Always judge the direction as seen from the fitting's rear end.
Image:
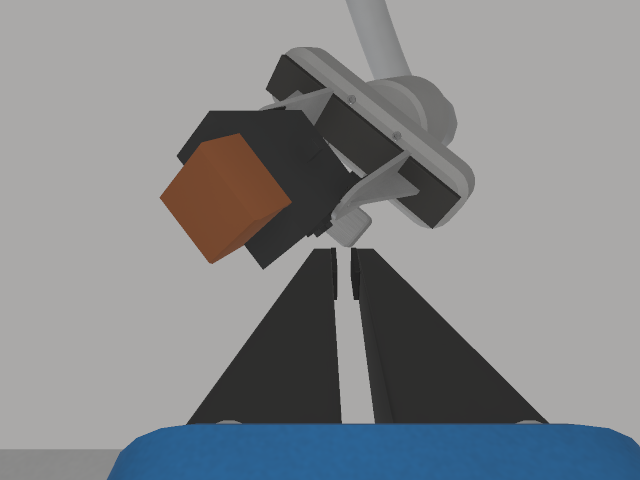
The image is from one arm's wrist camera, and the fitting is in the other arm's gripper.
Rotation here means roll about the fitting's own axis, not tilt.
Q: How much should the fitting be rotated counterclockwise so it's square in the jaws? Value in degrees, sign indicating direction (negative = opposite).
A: -13.7
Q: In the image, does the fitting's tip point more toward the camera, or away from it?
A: toward
